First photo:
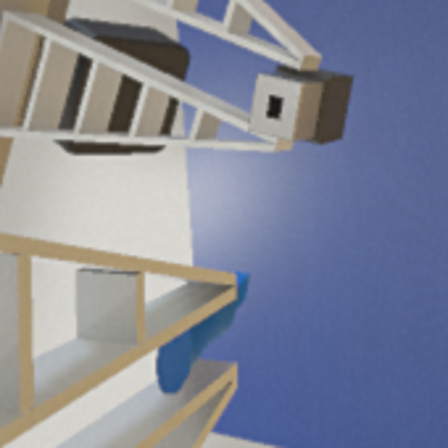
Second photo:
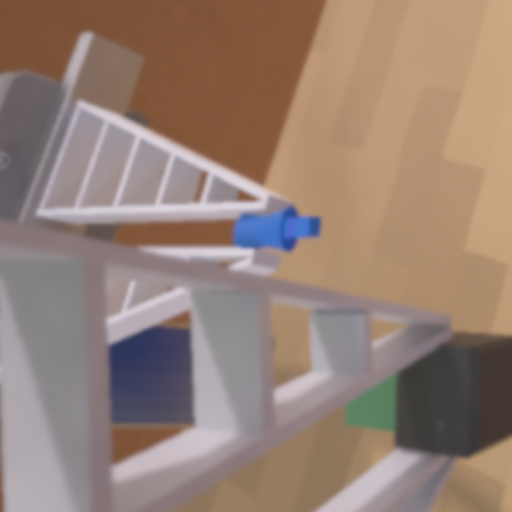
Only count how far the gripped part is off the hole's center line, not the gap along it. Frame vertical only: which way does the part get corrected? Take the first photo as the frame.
Toward the top
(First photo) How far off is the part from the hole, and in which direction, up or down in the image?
28 mm down
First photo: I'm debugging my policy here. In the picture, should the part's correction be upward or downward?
Upward
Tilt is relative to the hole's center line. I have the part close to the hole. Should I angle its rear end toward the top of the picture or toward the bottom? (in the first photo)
Top
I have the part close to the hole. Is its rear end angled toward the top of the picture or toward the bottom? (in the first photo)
Bottom
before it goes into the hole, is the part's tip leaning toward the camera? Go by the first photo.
no
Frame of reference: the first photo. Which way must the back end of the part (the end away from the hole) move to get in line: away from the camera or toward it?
Away from the camera
